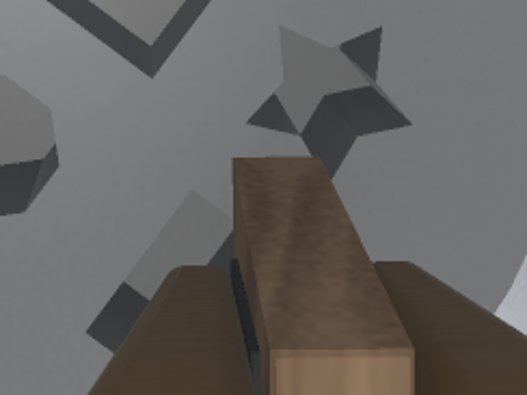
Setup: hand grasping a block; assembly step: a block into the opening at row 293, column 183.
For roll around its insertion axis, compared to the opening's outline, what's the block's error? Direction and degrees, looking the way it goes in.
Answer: Counterclockwise 38°
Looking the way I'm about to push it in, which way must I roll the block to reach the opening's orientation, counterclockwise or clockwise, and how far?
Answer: Clockwise, 38°.
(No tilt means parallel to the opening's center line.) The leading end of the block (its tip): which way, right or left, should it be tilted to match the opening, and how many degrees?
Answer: Left, 2°
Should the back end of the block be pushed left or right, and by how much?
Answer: Right, 2°
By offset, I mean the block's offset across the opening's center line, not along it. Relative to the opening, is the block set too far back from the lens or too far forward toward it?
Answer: Too far forward toward the lens, 5.5 mm.
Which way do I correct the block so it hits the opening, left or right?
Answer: left
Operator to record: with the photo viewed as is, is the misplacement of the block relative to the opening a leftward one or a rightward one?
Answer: Rightward
